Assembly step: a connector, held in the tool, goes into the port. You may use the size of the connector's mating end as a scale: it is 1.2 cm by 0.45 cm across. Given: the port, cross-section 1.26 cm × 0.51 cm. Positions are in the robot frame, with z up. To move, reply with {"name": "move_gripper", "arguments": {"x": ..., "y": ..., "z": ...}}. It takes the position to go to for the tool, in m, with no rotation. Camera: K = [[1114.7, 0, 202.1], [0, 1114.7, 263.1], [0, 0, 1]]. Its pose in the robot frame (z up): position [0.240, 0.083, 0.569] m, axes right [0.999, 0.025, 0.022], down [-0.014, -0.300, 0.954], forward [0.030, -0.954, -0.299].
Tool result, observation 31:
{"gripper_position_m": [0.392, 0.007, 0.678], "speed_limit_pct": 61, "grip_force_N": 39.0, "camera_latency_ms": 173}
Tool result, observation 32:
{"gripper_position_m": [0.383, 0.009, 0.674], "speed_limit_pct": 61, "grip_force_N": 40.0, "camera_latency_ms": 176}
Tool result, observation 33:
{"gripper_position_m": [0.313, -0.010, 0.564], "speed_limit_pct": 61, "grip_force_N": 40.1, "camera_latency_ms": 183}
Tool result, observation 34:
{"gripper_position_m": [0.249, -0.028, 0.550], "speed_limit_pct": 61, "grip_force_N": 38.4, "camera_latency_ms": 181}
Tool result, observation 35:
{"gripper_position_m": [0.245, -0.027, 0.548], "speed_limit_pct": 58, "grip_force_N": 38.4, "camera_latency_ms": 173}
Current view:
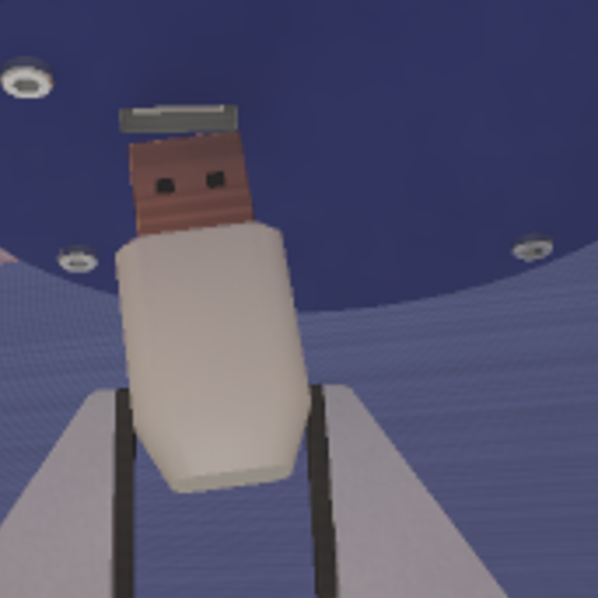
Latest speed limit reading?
58%
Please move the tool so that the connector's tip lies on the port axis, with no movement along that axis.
{"name": "move_gripper", "arguments": {"x": 0.244, "y": -0.026, "z": 0.548}}
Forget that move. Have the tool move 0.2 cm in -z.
{"name": "move_gripper", "arguments": {"x": 0.245, "y": -0.027, "z": 0.546}}
